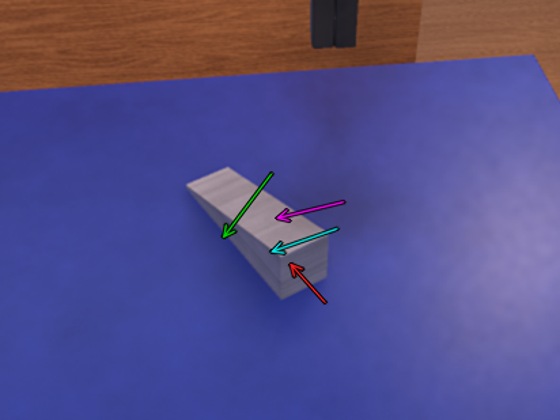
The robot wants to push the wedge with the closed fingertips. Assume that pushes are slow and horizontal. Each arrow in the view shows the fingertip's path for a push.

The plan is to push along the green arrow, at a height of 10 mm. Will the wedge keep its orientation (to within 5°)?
No.
